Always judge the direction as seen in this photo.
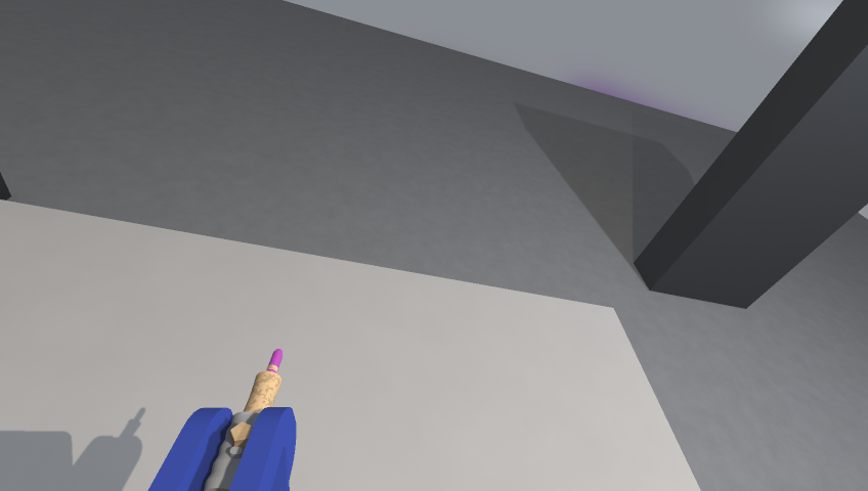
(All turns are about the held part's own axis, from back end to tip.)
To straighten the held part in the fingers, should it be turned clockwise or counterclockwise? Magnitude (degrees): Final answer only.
Counterclockwise, 13°
